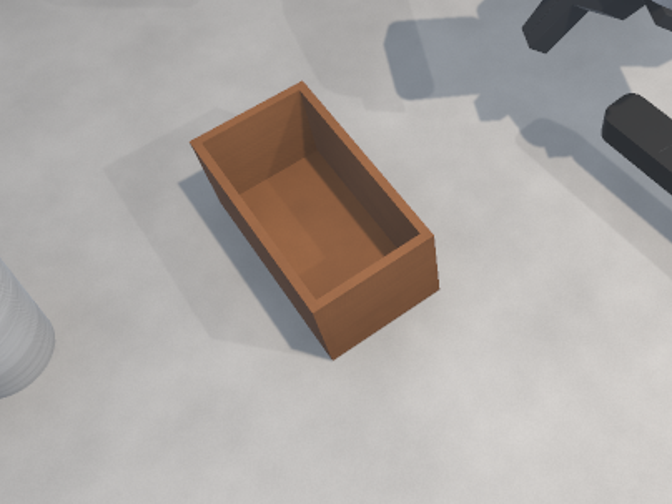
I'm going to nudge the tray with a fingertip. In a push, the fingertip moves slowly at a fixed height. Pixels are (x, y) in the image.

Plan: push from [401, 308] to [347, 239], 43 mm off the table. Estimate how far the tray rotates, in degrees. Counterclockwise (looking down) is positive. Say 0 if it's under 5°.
0
